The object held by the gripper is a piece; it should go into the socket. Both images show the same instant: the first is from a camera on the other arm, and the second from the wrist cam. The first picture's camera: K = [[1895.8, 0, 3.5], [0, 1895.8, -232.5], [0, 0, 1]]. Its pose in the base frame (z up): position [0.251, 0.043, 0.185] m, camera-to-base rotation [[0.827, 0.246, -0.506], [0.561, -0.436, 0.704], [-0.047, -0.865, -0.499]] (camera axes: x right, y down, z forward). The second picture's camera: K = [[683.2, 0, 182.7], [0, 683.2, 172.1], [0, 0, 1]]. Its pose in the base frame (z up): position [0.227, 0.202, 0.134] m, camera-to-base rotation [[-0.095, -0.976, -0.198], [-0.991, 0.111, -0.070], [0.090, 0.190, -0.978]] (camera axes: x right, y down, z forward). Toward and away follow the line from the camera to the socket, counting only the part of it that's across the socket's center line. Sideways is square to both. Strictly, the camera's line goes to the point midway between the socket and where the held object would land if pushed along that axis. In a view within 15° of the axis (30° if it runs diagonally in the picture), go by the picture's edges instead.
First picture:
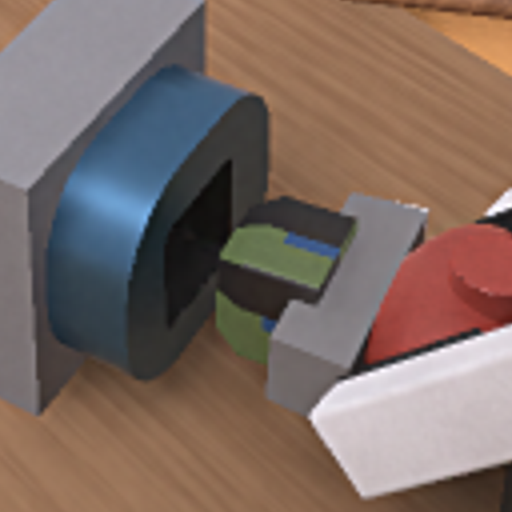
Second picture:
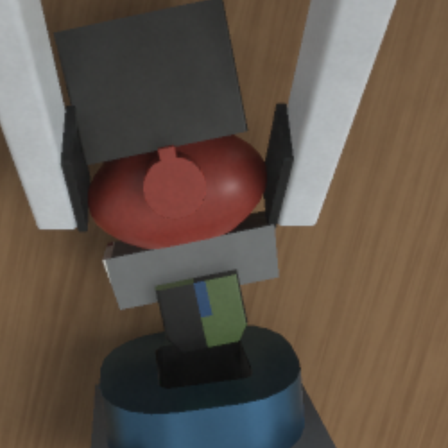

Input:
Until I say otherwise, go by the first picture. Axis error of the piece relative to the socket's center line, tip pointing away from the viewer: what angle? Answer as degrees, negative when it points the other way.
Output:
-5

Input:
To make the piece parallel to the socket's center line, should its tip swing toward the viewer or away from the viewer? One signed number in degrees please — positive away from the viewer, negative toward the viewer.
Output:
5

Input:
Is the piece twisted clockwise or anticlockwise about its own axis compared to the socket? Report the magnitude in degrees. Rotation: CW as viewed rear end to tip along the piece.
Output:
clockwise, 4°

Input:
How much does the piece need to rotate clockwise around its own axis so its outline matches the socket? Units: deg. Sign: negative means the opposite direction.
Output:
-4

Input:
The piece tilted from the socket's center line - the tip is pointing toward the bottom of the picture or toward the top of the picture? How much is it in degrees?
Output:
down, 4°

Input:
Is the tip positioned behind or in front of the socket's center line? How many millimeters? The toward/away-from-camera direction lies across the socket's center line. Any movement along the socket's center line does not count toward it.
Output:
in front, 2 mm

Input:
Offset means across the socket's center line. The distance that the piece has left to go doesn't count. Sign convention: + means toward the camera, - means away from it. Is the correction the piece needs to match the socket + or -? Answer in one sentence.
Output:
The correction is -.
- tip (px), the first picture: (233, 265)
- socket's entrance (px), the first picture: (199, 244)
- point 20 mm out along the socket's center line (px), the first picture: (349, 308)
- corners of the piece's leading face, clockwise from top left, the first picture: (251, 204), (247, 272), (214, 327), (218, 257)
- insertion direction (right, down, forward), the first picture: [-0.83, -0.25, 0.51]
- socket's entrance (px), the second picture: (201, 361)
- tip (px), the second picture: (208, 333)
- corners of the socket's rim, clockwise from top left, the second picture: (155, 347), (237, 336), (253, 376), (160, 389)
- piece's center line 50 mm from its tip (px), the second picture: (149, 59)
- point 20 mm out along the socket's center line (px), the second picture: (191, 257)
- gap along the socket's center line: 6 mm
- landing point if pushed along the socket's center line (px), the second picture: (211, 362)
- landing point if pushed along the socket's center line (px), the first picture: (192, 247)

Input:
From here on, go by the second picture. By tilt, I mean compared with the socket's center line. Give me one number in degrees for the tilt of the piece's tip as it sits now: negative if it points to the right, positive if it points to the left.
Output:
-6°

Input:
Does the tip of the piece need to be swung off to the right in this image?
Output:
No.
